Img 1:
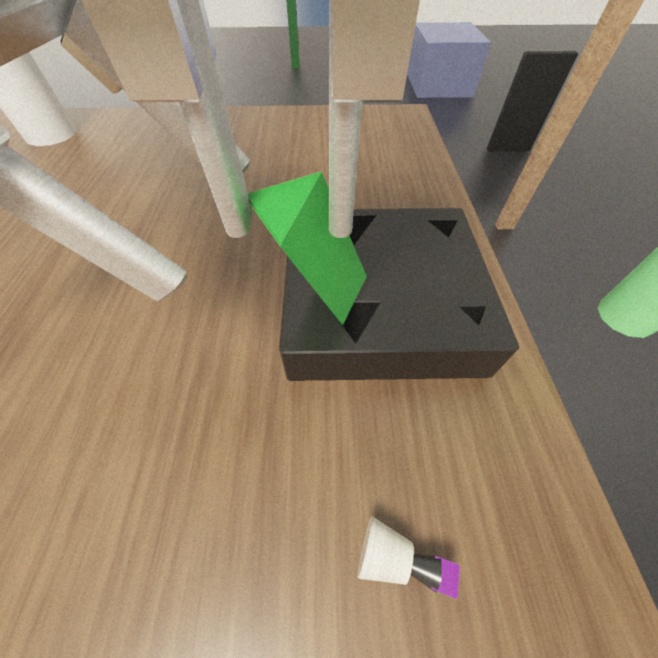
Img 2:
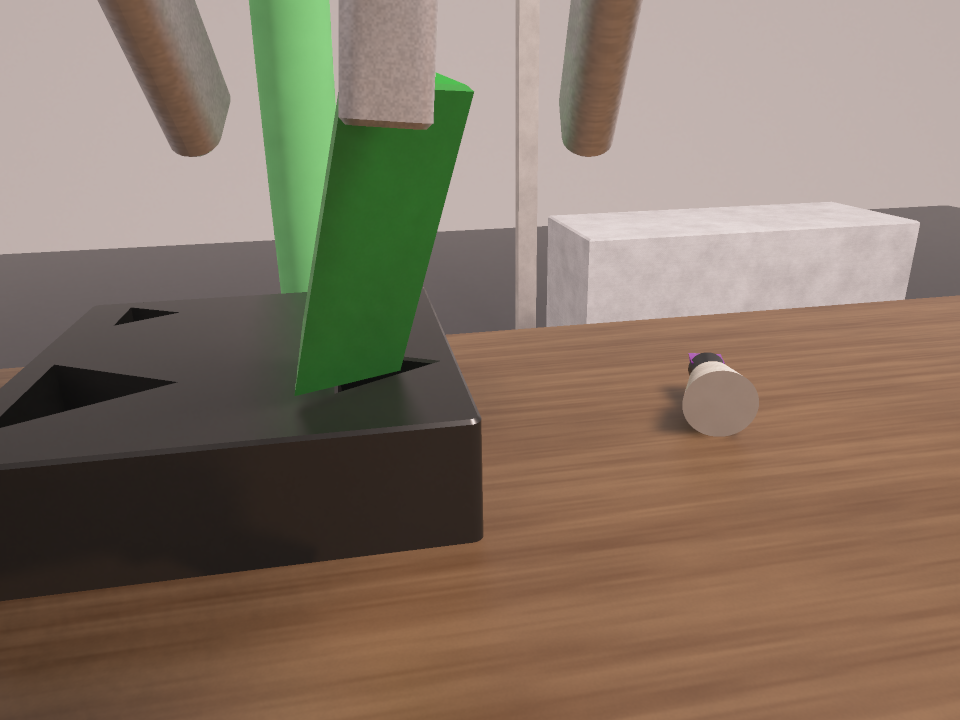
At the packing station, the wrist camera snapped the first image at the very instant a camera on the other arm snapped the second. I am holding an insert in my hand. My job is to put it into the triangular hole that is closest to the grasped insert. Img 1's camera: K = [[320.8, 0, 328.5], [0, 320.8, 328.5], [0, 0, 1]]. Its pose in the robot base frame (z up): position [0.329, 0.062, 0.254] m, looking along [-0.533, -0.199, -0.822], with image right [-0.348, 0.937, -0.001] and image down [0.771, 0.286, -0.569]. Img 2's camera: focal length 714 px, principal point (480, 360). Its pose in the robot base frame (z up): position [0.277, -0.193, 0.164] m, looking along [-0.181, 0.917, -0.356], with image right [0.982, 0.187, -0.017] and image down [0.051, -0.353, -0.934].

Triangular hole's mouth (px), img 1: (353, 314)
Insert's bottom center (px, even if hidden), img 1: (341, 296)
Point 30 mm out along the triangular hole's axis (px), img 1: (356, 285)
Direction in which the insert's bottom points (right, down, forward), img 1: [0.31, 0.33, 0.89]
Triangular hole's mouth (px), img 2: (370, 366)
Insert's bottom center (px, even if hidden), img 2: (332, 364)
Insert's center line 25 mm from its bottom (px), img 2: (344, 303)
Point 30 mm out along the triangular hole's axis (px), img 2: (364, 284)
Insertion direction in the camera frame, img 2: [0.02, 0.93, 0.36]
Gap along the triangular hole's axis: 5.2 mm
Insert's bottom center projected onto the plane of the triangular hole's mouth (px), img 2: (334, 378)
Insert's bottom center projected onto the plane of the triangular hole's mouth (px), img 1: (341, 300)
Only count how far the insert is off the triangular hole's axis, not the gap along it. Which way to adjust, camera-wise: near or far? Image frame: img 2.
Far.
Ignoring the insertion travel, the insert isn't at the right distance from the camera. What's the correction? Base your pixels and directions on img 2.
Move it farther from the camera.
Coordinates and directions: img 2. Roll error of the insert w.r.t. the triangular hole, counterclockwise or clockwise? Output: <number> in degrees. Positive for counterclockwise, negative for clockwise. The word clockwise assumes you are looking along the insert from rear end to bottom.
-1
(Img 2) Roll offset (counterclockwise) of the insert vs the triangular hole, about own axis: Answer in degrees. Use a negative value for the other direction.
-1
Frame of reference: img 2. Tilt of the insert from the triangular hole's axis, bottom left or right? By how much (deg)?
13° left
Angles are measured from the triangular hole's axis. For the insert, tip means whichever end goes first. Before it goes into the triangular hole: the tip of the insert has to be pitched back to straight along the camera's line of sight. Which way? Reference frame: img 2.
Toward the lens
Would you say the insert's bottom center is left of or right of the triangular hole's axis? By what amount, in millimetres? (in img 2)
12.8 mm left
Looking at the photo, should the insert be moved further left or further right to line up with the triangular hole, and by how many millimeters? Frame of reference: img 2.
Further right, 12.8 mm
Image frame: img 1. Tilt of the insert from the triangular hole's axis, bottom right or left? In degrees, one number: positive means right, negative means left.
+17
